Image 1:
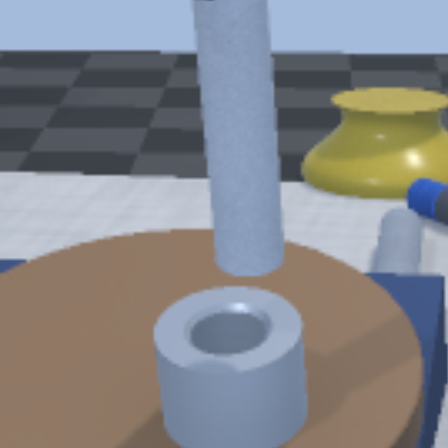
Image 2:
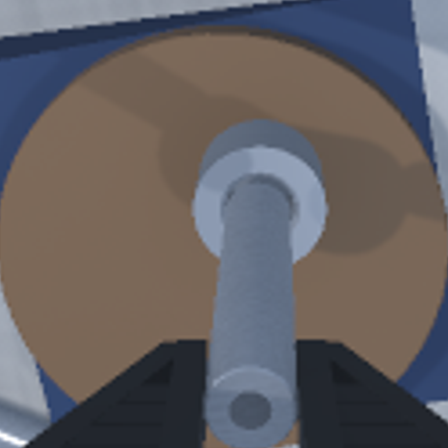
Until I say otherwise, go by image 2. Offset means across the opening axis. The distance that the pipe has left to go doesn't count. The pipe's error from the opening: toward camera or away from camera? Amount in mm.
Toward camera, 4 mm.
